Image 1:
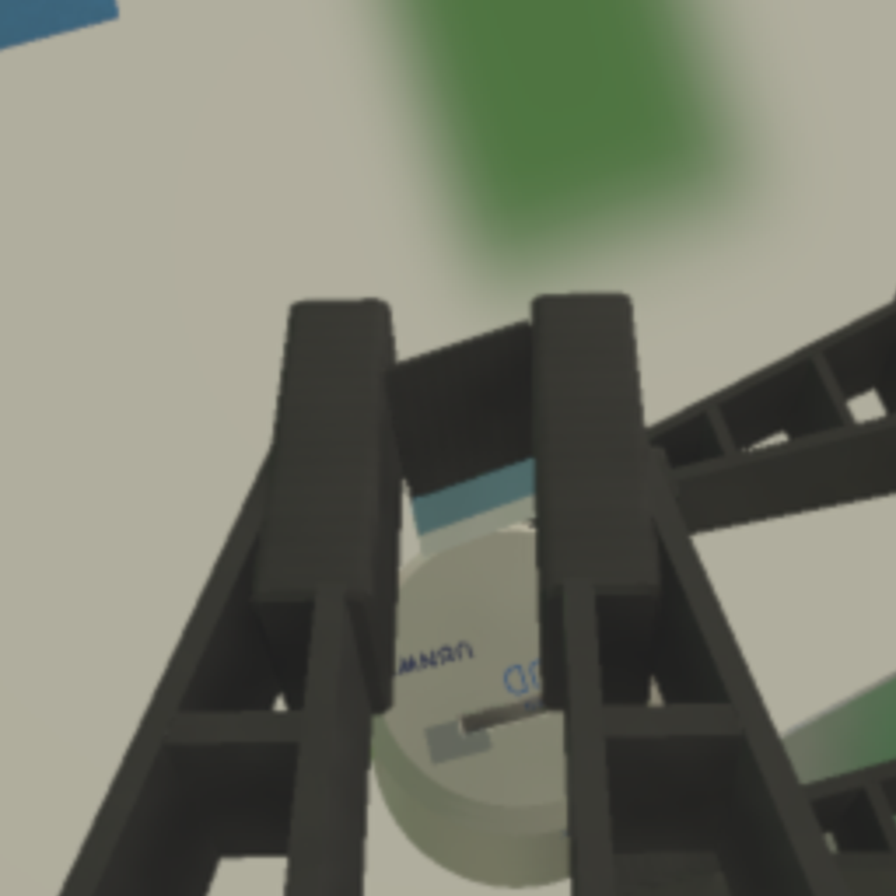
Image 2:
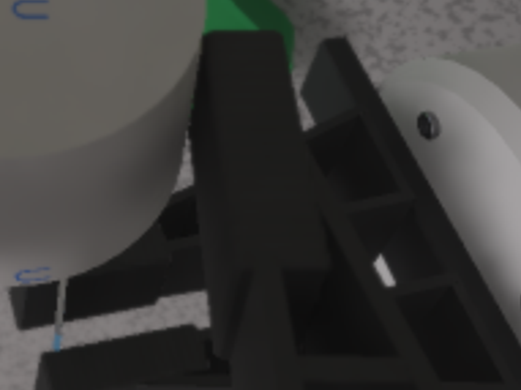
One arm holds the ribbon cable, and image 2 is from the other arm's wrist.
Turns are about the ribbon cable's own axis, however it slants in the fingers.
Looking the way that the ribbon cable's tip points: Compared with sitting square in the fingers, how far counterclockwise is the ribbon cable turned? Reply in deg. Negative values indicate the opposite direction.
20.1

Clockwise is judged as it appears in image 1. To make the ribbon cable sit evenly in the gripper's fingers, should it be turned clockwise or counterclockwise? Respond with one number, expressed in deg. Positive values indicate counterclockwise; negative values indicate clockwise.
-20.1

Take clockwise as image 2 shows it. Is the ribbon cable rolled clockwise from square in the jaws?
yes

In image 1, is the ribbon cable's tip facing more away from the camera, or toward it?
away

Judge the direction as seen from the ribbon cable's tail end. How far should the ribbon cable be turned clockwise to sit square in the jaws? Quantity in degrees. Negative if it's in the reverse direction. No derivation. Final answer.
20.1
